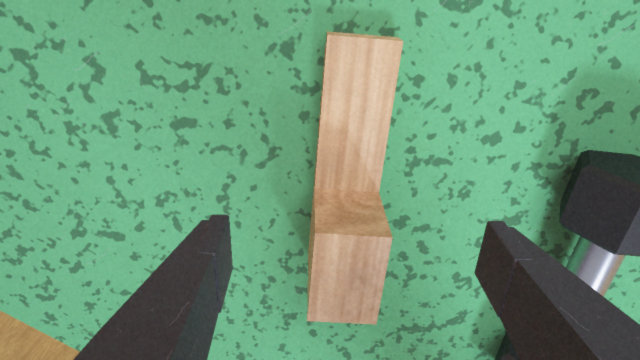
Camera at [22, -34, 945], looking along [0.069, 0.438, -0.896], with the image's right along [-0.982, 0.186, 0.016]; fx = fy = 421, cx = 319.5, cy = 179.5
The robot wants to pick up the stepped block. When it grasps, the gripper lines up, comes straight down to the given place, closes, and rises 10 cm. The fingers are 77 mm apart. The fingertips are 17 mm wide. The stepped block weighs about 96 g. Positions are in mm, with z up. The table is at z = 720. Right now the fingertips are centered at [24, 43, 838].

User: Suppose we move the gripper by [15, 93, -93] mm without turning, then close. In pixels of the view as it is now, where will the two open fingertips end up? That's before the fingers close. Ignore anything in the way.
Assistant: [277, 283] and [404, 286]

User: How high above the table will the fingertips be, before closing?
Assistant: 25 mm

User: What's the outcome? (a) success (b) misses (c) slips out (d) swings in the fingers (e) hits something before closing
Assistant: a

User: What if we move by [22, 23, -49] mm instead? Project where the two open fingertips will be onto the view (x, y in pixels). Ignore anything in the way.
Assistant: [216, 229] and [390, 233]

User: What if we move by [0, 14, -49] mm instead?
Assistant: [260, 201] and [439, 205]

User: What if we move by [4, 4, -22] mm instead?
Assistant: [233, 218] and [446, 223]

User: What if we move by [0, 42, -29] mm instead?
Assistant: [271, 285] and [457, 288]
